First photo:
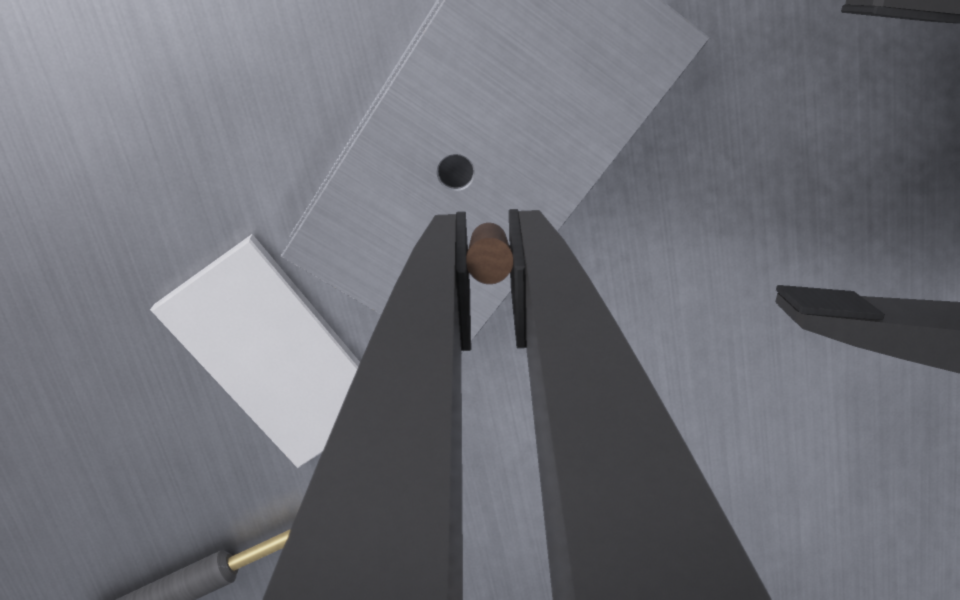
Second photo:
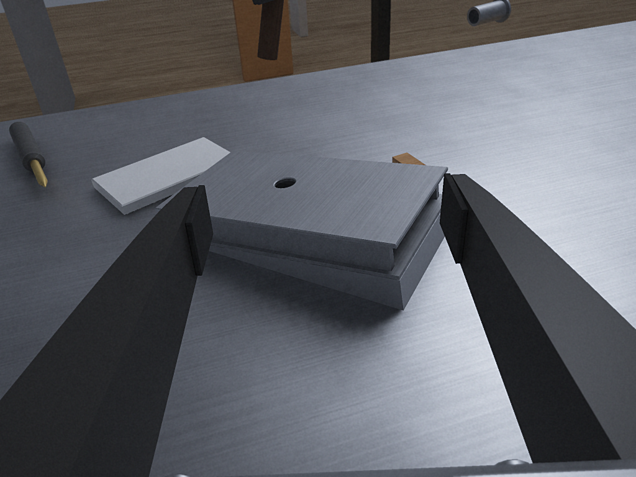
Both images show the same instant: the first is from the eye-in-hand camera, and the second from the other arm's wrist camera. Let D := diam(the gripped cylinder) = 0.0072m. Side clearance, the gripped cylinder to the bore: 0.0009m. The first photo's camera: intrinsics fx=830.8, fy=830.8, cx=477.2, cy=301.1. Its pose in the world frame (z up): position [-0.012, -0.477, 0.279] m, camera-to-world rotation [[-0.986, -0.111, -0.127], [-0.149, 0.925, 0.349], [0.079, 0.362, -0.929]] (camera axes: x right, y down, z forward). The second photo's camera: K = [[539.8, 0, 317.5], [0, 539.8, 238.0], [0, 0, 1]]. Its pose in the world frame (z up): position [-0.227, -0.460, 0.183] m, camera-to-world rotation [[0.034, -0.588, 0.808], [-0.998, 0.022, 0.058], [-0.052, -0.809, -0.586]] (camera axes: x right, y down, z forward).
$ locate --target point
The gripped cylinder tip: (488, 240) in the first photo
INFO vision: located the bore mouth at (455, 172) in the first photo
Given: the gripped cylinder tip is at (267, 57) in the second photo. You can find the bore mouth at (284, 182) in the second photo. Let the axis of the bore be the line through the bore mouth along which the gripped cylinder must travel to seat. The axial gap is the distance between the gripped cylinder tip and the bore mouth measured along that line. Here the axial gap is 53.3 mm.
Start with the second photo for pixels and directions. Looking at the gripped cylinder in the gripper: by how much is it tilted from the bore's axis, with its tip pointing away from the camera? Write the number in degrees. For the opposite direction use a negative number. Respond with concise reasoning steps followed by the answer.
If it were straight, the gripped cylinder would be seen about 77° from end-on
It's seen about 78° from end-on
Its back end leans 78 - 77 = 1° away from the camera, so its tip points towards the camera
So: -1
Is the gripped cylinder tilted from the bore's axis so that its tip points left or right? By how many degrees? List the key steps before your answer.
Tip at (267, 57)
10 mm back along its center line: (270, 28)
If it were straight, that would be at (261, 28)
The difference has a component of 8.9 px right
At about 2.87 px/mm, that's 8.9 / 2.87 = 3.1 mm
Its back end leans asin(3.1 / 10) = 18° that way, so its tip points left
So: Left, 18 degrees
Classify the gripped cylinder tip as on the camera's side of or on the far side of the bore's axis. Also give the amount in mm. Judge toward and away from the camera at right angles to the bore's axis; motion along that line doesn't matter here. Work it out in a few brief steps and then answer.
The second photo: tip at (267, 57), bore at (284, 182)
The first photo: tip at (488, 240), bore at (455, 172)
Let g be the gap along the axis, d the offset away from the second photo's camera, and s the offset to the right in the second photo
s ≈ 3.3 mm
In the second photo it looks 44.8 mm out along the axis: 0.9 g + 0.43 d = 44.8
In the first photo it looks 7.1 mm across the axis (right is positive): -1.0 d - 0.07 s = 7.1
Solving: g = 53.3 mm, d = -7.3 mm
So: Camera's side, 7.3 mm
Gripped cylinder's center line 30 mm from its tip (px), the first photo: (489, 256)
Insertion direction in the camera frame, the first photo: [-0.01, -0.45, 0.89]
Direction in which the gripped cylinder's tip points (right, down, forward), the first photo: [0.01, -0.16, 0.99]
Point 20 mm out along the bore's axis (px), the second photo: (275, 138)
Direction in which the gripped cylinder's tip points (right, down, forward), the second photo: [-0.15, 0.86, 0.49]
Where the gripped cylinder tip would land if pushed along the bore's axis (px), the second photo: (294, 188)
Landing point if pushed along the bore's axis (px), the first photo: (484, 159)
